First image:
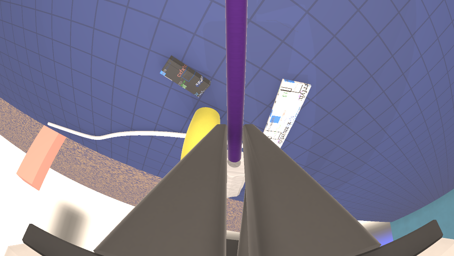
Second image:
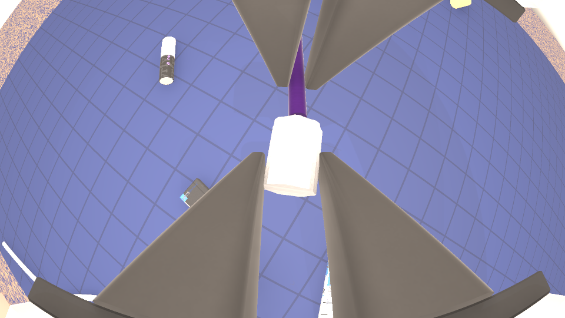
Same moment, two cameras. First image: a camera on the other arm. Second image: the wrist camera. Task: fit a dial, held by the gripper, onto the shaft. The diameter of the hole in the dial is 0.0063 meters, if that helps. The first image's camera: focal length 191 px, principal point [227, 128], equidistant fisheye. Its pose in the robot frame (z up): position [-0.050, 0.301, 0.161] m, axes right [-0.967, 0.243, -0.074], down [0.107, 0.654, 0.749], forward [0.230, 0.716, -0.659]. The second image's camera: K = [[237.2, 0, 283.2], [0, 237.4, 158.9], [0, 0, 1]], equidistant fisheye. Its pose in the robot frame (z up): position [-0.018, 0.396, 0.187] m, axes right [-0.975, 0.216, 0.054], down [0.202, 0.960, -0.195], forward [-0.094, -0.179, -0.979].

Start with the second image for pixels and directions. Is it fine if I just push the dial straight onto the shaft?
Not yet. Tilt the dial's rear end 8 deg right, pivoting on its leading end. Then guide it straight on.
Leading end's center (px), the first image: [234, 162]
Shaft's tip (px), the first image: [234, 157]
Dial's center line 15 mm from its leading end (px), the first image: [229, 179]
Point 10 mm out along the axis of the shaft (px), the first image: [234, 170]
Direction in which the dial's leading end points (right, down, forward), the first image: [0.13, -0.73, -0.67]
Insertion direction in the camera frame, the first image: [-0.01, -0.76, -0.66]
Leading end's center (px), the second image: [297, 126]
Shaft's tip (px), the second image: [297, 117]
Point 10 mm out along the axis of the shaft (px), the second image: [298, 145]
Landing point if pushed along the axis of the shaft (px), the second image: [297, 117]
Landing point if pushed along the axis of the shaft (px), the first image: [234, 157]
